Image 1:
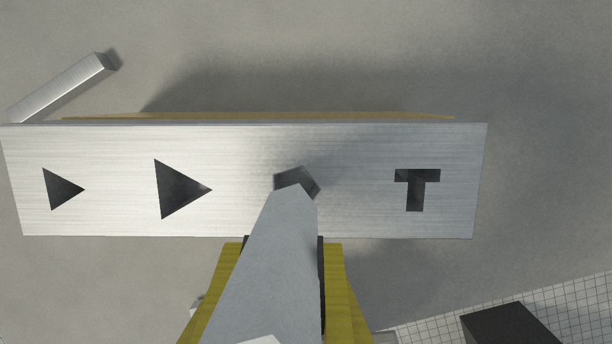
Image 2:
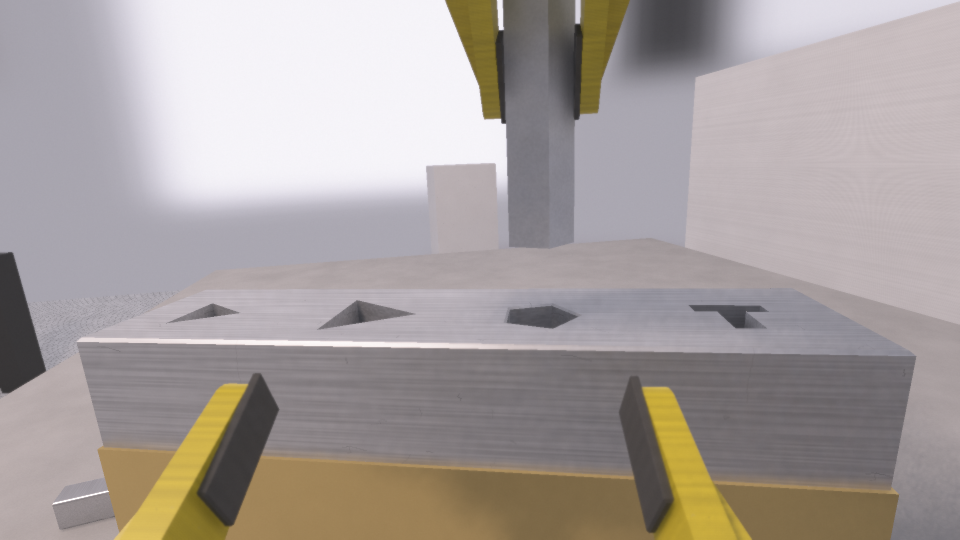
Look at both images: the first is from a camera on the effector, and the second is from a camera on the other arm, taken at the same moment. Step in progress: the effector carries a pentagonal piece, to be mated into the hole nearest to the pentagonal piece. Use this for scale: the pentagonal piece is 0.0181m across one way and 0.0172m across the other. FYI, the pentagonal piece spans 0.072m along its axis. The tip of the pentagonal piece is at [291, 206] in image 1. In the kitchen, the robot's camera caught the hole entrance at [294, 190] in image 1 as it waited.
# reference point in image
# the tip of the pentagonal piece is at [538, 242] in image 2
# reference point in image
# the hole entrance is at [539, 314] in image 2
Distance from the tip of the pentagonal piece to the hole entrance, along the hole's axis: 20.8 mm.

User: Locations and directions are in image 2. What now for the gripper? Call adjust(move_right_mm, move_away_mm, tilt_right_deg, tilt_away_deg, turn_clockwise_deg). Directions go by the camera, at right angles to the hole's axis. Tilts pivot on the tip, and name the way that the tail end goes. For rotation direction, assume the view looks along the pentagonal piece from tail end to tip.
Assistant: adjust(0.0, 0.0, 0, 0, 0)
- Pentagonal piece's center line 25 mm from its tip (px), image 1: [285, 236]
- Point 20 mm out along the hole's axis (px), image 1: [291, 205]
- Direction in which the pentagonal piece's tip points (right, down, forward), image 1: [0.03, -0.23, 0.97]
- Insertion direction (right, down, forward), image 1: [0.03, -0.23, 0.97]
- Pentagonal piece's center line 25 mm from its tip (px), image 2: [537, 148]
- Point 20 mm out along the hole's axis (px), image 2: [538, 245]
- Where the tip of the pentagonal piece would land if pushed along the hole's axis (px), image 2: [539, 314]
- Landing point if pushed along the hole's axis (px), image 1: [294, 190]
